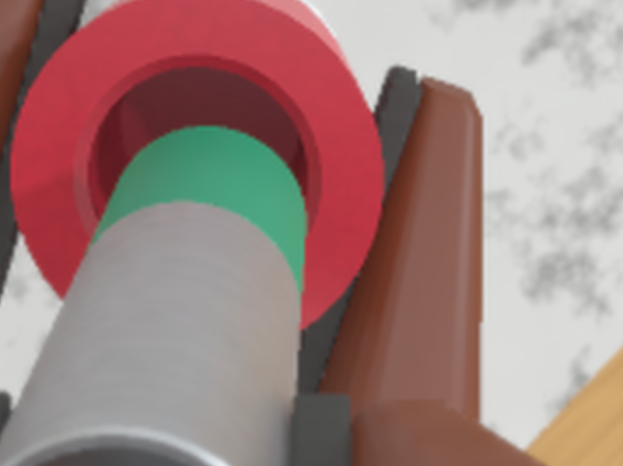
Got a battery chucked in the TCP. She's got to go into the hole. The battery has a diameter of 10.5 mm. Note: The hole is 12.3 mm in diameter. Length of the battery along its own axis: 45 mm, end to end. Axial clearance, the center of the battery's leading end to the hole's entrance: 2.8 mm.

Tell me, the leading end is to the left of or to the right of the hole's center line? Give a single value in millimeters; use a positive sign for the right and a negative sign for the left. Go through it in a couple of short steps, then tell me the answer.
Leading end at (209, 220), hole at (198, 180)
Gap along the axis ≈ 2.8 mm
Pushed straight in, it lands at (210, 211)
Its miss has a component of 11.8 px to the right
Scale that way ≈ 18.13 px/mm
Offset = 11.8 / 18.13 = 0.7 mm
=> 0.7
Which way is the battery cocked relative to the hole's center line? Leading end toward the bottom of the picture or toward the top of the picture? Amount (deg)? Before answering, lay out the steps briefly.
Leading end at (209, 220)
30 mm back along its center line: (158, 423)
If it were straight, that would be at (187, 358)
The difference has a component of 65.9 px toward the bottom of the picture
At about 25.09 px/mm, that's 65.9 / 25.09 = 2.6 mm
Its tail end leans asin(2.6 / 30) = 5° that way, so its leading end points toward the top of the picture
=> up, 5 degrees
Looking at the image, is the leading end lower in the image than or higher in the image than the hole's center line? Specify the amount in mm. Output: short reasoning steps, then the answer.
Leading end at (209, 220), hole at (198, 180)
Gap along the axis ≈ 2.8 mm
Pushed straight in, it lands at (210, 211)
Its miss has a component of 31.7 px toward the bottom of the picture
Scale that way ≈ 17.96 px/mm
Offset = 31.7 / 17.96 = 1.8 mm
=> lower, 1.8 mm
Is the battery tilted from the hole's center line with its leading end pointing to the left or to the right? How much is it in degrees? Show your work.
Leading end at (209, 220)
30 mm back along its center line: (158, 423)
If it were straight, that would be at (187, 358)
The difference has a component of 30.7 px to the left
At about 26.08 px/mm, that's 30.7 / 26.08 = 1.2 mm
Its tail end leans asin(1.2 / 30) = 2° that way, so its leading end points to the right
=> right, 2 degrees
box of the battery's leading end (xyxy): [116, 128, 302, 309]
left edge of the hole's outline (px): (86, 181)
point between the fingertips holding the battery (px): (155, 456)
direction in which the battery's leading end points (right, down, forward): [-0.01, -0.35, 0.94]
